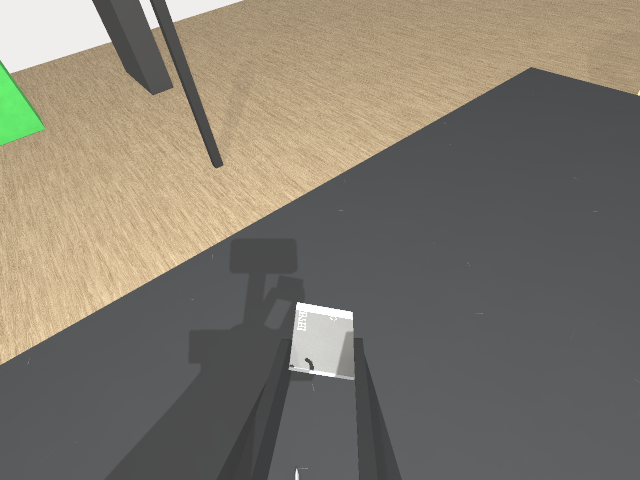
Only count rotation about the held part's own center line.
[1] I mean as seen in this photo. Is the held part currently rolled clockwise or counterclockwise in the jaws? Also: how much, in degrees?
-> 15.9° clockwise
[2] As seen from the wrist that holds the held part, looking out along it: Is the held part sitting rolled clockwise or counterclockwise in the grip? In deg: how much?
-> 15.9° clockwise
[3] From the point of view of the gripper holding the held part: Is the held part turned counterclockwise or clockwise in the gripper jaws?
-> Clockwise
